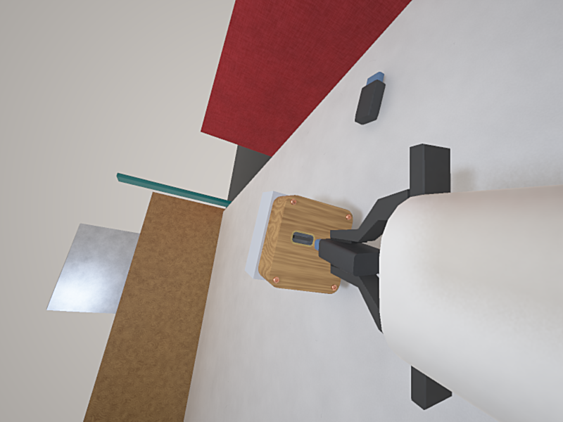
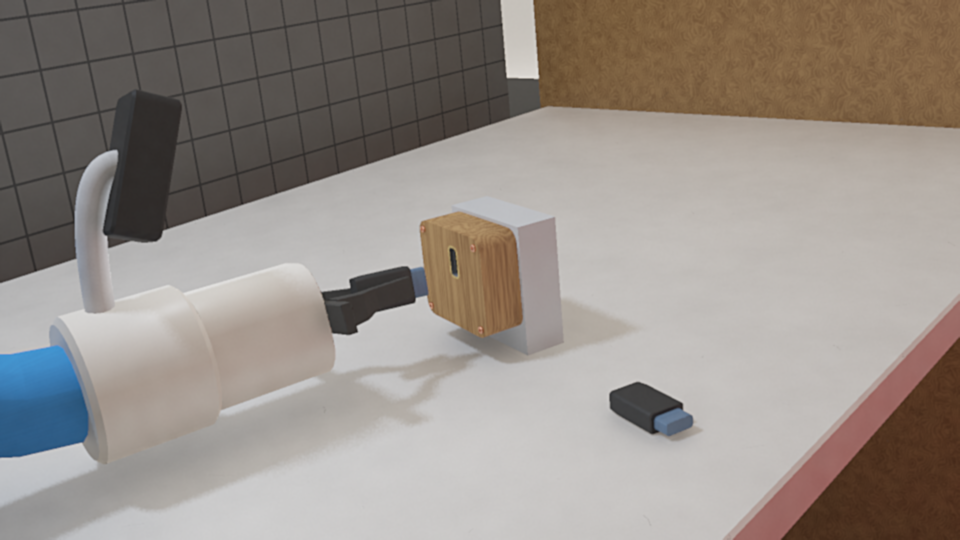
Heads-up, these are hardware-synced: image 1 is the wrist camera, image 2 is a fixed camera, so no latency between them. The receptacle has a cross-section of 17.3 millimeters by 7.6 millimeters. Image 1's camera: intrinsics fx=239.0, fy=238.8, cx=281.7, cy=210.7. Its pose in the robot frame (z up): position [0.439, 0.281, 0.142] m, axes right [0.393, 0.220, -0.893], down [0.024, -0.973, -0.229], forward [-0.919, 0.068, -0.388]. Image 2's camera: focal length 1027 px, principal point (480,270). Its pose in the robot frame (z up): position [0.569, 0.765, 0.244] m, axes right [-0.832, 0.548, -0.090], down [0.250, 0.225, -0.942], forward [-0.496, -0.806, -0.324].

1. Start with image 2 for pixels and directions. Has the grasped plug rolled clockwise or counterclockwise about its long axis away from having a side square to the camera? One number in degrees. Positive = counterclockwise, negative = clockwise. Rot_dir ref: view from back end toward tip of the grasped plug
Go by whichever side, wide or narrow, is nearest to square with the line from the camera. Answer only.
-6.9

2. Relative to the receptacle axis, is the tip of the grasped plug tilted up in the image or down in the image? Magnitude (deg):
3.3 deg down

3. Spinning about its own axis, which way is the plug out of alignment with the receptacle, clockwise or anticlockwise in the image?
It's out anticlockwise.

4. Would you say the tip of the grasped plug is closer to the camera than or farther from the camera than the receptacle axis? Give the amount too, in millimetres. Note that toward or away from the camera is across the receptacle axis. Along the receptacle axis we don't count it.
1.8 mm farther

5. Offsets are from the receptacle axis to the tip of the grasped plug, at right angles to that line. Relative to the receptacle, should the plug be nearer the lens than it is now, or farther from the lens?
Nearer

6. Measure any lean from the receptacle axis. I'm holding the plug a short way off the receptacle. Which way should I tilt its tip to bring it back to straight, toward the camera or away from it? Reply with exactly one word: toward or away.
away

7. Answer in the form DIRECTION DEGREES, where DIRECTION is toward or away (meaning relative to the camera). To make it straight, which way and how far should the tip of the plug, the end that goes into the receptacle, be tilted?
away 4.0
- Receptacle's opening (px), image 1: (303,238)
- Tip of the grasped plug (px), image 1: (325,243)
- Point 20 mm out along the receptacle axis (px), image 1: (317,242)
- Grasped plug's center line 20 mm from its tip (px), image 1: (343,251)
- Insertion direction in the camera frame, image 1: [-0.39, -0.02, 0.92]
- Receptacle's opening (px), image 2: (453,262)
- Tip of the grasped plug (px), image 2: (424,281)
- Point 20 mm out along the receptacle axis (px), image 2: (424,270)
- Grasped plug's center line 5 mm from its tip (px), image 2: (416,282)
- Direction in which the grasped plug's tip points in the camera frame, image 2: [0.88, -0.20, 0.43]
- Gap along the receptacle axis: 20.7 mm
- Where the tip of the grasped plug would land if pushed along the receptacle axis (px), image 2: (455,271)
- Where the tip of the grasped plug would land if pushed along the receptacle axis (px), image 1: (309,239)
